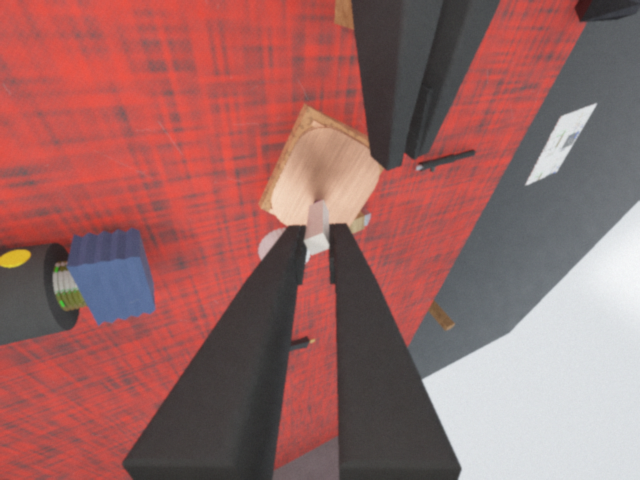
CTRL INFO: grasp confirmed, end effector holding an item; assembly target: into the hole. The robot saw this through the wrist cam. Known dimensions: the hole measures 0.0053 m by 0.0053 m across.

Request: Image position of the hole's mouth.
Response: (317, 203)

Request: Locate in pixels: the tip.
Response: (319, 204)

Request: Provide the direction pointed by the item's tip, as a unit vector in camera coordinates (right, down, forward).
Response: [0.01, -0.43, 0.90]

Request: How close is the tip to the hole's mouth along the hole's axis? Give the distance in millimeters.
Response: 0.5 mm

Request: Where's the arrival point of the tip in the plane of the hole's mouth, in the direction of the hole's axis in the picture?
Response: (319, 203)

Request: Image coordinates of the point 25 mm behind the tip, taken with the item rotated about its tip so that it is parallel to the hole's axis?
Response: (319, 221)

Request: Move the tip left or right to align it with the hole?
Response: left

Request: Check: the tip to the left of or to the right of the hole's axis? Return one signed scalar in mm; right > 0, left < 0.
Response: 1.2

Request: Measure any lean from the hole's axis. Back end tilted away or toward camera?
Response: toward

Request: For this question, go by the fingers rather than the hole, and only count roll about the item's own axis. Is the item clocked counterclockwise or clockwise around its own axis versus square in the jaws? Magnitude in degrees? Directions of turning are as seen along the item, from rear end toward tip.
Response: Hard to tell from this view: somewhere between 17.0° counterclockwise and 52.0° counterclockwise. I'd look again from closer, or from another side.
